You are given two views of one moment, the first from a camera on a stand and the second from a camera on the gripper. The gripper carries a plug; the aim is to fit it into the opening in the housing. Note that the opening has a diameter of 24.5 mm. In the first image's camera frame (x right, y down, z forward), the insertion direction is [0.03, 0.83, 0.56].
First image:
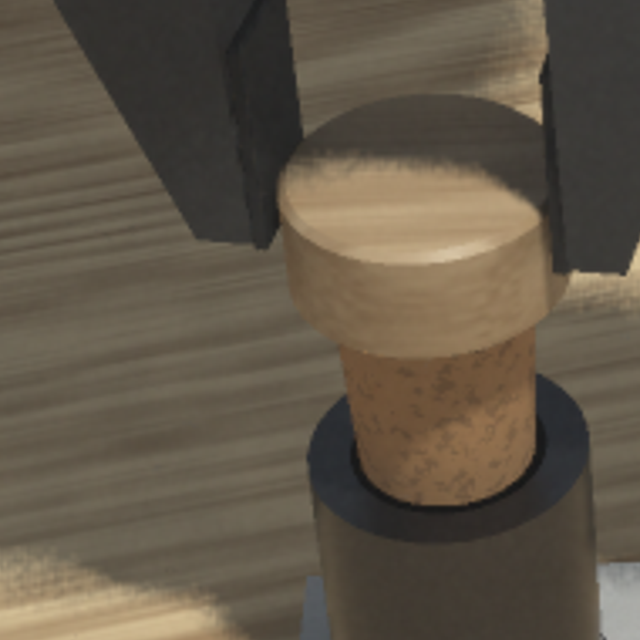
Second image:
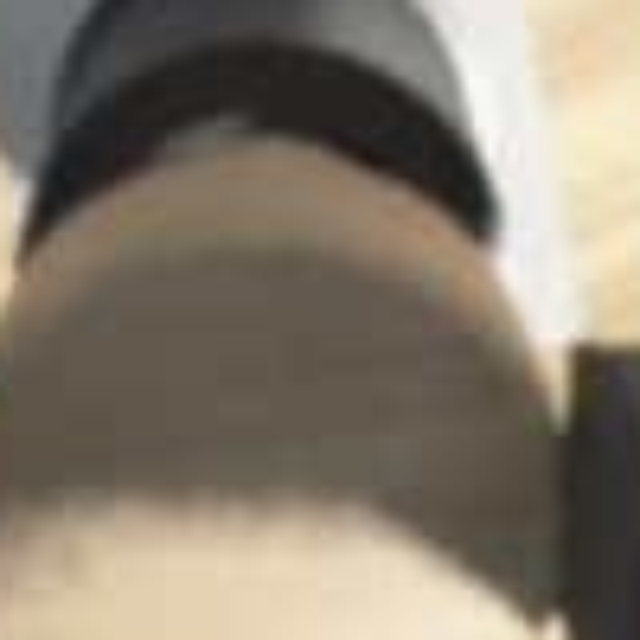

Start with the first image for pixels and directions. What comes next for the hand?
It's lined up and straight, so slide it straight in.
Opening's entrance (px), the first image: (448, 446)
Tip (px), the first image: (447, 446)
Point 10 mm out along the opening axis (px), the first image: (442, 384)
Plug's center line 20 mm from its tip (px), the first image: (435, 319)
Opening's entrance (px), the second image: (263, 286)
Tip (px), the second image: (262, 289)
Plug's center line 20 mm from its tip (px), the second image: (259, 388)
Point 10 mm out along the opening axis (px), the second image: (261, 332)
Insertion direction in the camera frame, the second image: [-0.01, -0.24, 0.97]
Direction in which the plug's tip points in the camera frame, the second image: [-0.02, -0.24, 0.97]
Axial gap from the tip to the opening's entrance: 0.2 mm
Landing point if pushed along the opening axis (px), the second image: (262, 288)
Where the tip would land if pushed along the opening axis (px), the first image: (447, 447)
